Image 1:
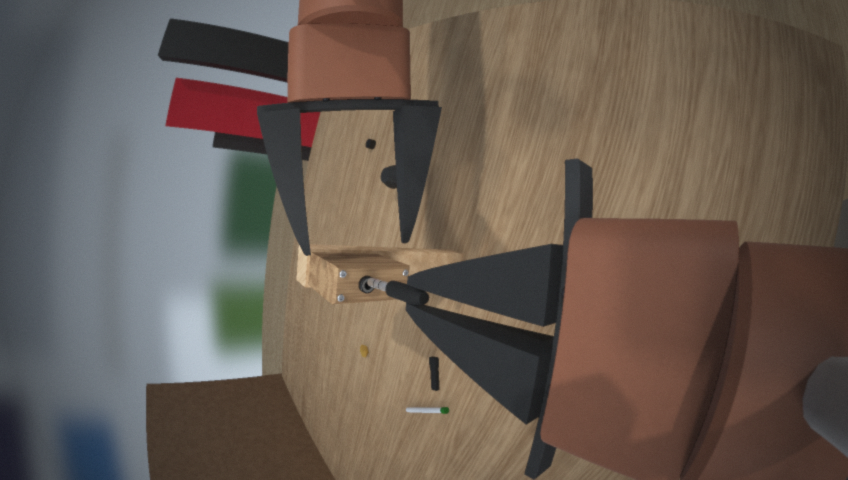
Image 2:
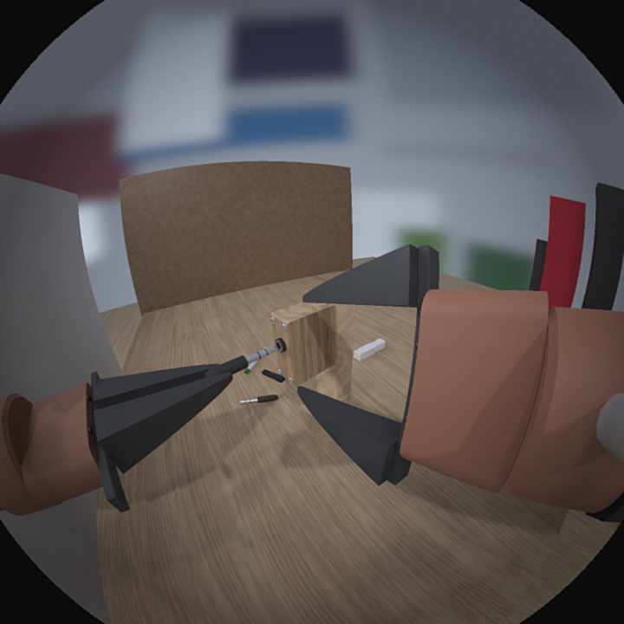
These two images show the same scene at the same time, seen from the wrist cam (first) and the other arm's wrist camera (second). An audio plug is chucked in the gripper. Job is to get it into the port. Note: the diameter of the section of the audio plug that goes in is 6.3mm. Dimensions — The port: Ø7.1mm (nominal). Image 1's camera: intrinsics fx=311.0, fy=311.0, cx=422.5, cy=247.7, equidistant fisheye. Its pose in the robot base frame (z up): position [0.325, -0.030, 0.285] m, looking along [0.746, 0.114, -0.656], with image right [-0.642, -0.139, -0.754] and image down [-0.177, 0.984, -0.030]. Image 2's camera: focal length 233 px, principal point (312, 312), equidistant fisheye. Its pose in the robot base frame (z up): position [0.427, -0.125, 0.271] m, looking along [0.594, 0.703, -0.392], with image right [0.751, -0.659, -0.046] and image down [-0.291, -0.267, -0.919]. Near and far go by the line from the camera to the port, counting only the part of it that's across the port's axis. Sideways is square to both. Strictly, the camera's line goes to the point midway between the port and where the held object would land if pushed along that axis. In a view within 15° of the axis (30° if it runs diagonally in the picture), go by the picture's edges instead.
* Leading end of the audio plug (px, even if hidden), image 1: (370, 281)
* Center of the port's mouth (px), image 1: (368, 285)
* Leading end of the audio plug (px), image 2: (273, 348)
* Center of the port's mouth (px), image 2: (278, 346)
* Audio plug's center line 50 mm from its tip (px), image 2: (222, 371)
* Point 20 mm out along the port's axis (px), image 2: (259, 354)
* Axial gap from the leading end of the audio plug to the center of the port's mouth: 8 mm
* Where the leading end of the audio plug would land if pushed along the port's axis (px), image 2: (281, 345)
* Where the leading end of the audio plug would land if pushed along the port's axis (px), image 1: (365, 279)

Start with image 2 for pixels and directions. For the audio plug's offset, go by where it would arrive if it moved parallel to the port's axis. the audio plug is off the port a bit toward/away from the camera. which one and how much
toward, 6 mm

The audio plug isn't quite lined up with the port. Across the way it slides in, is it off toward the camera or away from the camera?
toward

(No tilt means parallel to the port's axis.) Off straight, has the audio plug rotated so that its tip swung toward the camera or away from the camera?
Away from the camera

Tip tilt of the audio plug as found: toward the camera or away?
As found, the tip is tilted 8° away from the camera.

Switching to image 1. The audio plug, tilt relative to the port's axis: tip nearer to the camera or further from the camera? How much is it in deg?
Further, 7 deg

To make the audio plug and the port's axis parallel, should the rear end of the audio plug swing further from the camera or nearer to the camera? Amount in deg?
Further, 7 deg
